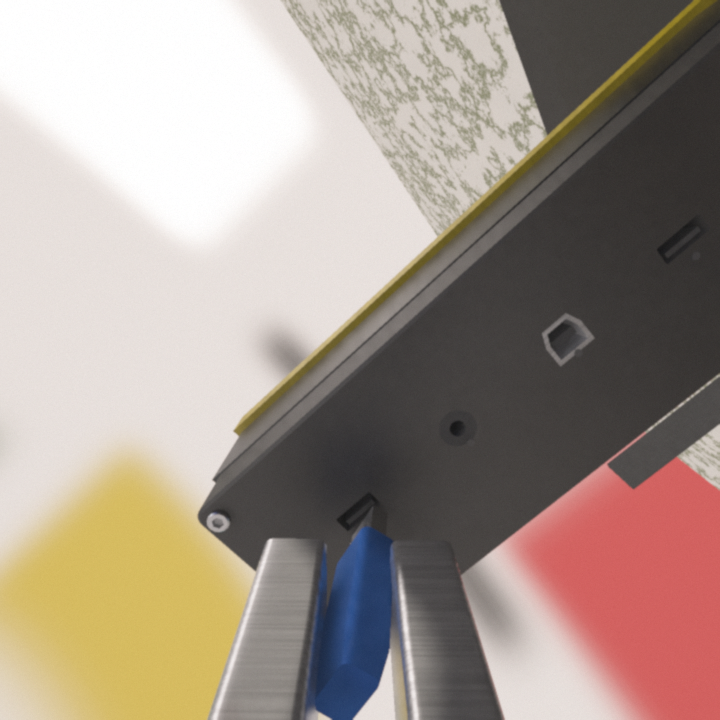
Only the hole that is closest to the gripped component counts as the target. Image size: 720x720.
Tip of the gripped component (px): [369, 524]
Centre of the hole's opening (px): [358, 511]
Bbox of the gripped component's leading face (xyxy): [351, 504, 388, 544]
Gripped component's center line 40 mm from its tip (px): [350, 656]
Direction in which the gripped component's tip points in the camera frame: [0.11, -0.23, 0.97]
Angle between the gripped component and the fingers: 6.0 degrees
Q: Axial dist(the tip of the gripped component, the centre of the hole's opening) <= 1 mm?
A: Yes
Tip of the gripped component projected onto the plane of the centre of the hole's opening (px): [369, 523]
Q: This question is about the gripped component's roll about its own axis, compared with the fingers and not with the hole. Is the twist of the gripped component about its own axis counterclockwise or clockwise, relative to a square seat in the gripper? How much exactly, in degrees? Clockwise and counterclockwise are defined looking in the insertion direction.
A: Clockwise, 29.5 degrees
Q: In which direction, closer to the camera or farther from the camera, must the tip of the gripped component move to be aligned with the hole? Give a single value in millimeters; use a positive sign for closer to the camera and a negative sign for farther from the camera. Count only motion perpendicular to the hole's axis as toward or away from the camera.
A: 3.7
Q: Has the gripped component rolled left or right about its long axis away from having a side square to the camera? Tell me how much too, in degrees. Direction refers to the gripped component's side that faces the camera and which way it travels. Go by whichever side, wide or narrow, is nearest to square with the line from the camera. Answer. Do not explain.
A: Right, 23.2 degrees
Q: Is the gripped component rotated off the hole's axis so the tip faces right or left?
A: Right
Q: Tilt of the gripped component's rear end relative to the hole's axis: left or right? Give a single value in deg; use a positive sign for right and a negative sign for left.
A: -7.8
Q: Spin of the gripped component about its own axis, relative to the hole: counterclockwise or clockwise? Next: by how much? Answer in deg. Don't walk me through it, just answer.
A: Counterclockwise, 17.4 degrees
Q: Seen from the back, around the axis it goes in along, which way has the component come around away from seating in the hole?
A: Counterclockwise
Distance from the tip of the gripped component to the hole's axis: 4.6 mm
